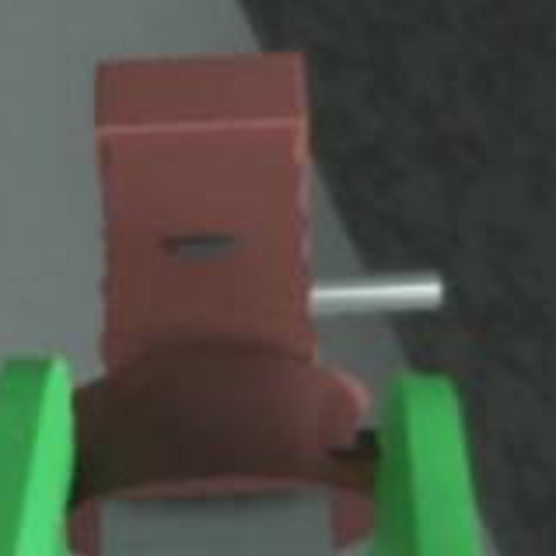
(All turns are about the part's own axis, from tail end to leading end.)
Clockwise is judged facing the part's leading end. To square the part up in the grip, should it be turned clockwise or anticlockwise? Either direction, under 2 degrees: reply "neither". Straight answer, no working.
Anticlockwise
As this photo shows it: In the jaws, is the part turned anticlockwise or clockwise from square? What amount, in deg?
Anticlockwise, 3.9 degrees
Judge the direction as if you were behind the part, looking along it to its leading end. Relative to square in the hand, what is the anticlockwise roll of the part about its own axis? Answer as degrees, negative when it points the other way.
+3.9
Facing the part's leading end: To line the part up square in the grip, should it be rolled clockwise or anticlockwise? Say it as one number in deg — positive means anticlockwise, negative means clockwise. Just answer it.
+3.9
